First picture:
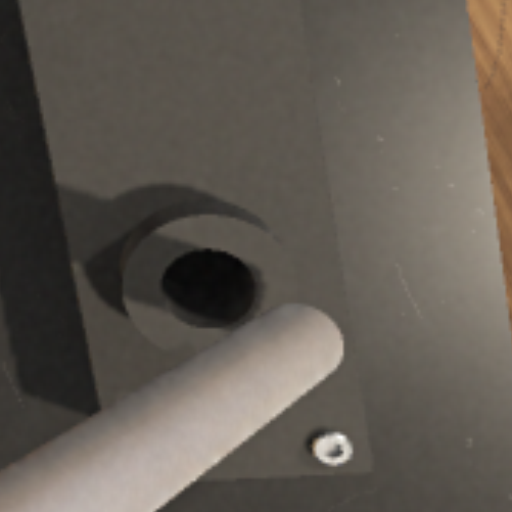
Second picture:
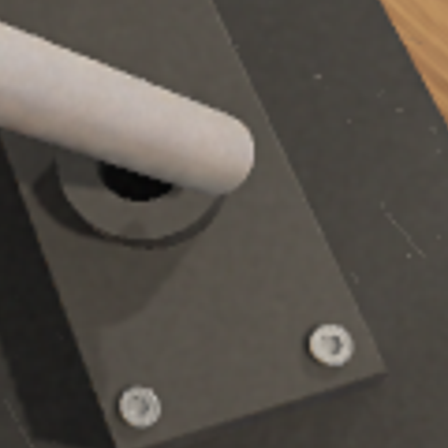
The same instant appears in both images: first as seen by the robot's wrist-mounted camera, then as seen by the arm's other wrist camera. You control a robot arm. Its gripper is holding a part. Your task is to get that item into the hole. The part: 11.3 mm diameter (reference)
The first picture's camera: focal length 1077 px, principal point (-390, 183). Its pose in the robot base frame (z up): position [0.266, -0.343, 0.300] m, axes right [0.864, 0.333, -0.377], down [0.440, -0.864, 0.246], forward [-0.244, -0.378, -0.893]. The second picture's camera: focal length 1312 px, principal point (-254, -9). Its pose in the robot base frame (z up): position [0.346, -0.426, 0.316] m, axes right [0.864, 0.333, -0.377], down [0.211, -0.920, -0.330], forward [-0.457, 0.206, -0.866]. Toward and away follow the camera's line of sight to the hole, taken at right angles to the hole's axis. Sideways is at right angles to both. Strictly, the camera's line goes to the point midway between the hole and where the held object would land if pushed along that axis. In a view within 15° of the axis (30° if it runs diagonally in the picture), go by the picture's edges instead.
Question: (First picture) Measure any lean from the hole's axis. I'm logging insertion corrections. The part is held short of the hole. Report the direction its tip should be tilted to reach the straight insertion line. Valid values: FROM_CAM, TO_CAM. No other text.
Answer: TO_CAM
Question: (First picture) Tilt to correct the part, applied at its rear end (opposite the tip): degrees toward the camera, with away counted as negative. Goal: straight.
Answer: -15°
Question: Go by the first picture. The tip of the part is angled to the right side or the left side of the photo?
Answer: It is angled to the right side.
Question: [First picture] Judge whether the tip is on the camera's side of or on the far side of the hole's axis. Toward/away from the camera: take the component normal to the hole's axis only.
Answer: far side
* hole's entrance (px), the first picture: (207, 289)
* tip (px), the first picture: (297, 341)
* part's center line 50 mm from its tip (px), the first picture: (151, 442)
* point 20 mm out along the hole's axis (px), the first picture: (224, 336)
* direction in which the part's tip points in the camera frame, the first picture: [0.75, -0.14, 0.65]
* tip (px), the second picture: (215, 154)
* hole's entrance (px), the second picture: (139, 157)
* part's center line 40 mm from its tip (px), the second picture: (35, 88)
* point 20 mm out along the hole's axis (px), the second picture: (121, 124)
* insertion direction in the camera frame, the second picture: [0.38, 0.33, 0.87]
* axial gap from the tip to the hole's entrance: 10.2 mm
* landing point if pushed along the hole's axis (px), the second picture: (220, 170)
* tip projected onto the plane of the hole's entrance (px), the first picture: (285, 316)
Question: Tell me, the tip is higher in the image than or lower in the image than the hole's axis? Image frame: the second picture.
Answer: lower
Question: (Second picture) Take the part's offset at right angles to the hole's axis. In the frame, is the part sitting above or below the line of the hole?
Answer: Below
